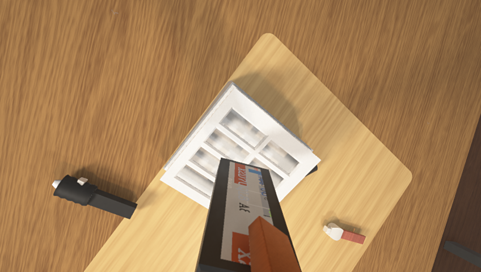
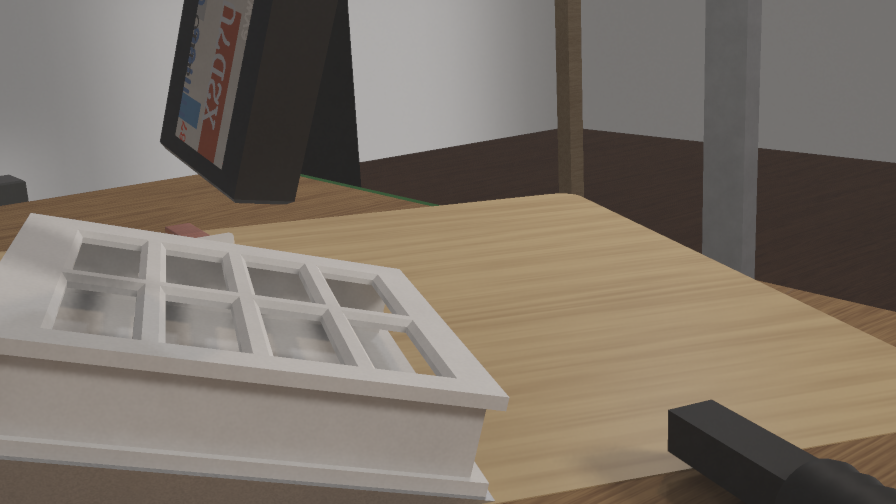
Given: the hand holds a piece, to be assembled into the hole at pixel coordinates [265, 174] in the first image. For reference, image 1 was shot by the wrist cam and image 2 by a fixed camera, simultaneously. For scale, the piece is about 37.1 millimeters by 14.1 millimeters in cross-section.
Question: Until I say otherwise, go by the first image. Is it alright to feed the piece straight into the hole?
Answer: No. Tilt the piece's tail end 4° right and 6° away from the camera, pivoting on its leading end. Roll it 24° clockwise, as seen from its tail end. Move the piece 17 mm right and 28 mm away from the camera. Then slide it straight in.
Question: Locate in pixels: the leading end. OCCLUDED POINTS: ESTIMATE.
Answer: (242, 171)
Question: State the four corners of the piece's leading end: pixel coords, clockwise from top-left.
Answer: (222, 158), (266, 169), (262, 183), (218, 172)
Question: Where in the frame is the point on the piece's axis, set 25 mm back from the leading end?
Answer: (243, 187)
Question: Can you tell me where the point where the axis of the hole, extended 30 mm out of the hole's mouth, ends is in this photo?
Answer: (273, 193)
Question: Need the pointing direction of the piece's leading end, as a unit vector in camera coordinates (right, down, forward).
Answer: [-0.01, -0.26, 0.96]
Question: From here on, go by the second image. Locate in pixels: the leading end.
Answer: (223, 175)
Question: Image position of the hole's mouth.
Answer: (197, 265)
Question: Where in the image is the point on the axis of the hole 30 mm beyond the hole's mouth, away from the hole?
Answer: (217, 148)
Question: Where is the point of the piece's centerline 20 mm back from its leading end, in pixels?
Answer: (240, 86)
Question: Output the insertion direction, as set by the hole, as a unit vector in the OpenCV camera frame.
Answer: [-0.21, 0.96, 0.18]
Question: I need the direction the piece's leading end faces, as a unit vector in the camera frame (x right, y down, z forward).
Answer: [-0.25, 0.92, 0.29]
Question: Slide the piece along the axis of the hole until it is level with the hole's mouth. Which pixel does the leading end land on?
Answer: (201, 301)
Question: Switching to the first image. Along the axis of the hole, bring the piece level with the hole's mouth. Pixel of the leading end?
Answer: (238, 155)
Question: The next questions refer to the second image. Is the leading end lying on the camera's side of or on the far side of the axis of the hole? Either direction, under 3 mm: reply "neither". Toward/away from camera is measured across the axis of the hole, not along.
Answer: Camera's side
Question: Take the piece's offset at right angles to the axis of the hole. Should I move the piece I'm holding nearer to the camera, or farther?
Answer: I should move it farther.
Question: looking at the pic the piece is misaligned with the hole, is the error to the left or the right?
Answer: to the right
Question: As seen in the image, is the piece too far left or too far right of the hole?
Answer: Too far right
